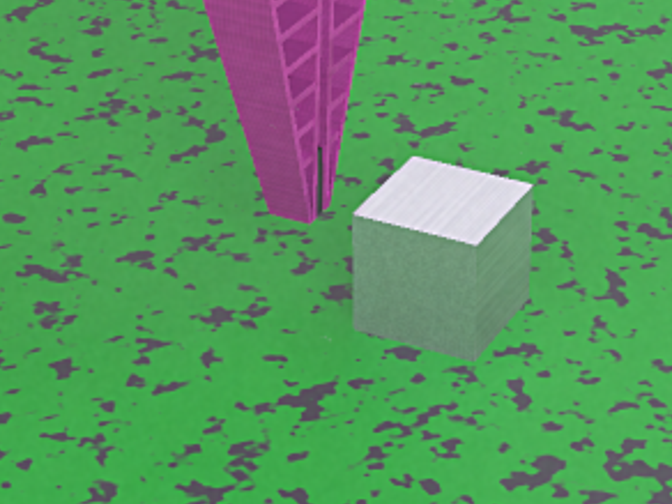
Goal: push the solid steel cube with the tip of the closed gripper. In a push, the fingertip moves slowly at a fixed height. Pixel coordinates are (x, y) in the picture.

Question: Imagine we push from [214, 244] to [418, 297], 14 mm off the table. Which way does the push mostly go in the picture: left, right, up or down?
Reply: right

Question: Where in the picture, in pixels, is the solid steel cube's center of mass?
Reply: [443, 257]

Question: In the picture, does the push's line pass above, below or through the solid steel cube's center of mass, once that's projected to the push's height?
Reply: Below it

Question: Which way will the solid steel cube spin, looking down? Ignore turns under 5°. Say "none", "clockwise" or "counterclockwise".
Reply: counterclockwise
